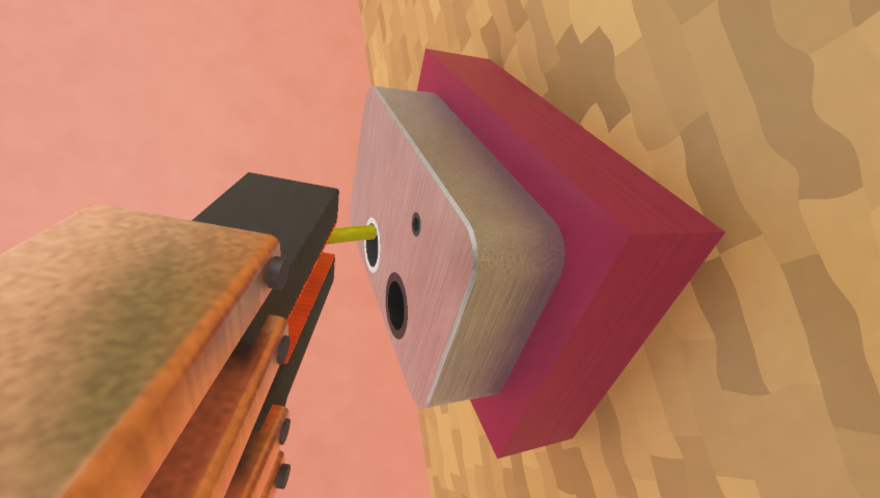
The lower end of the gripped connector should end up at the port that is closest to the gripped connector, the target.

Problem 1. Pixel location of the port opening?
[416, 224]
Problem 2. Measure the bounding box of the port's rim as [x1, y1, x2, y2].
[413, 216, 418, 231]
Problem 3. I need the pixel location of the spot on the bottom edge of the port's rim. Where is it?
[416, 231]
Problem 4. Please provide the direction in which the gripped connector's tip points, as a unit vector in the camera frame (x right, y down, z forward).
[0.88, -0.12, 0.47]
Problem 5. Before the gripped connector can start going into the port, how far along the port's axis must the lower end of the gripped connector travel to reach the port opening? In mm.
13.3 mm
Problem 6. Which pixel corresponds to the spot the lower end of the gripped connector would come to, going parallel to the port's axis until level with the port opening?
[419, 230]
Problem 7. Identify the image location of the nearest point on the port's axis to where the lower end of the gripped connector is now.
[371, 224]
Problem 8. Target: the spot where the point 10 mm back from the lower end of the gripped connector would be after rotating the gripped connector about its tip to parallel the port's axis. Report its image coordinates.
[338, 232]
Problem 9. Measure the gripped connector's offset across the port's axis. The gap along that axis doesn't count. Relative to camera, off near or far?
Near
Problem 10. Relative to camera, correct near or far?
Far
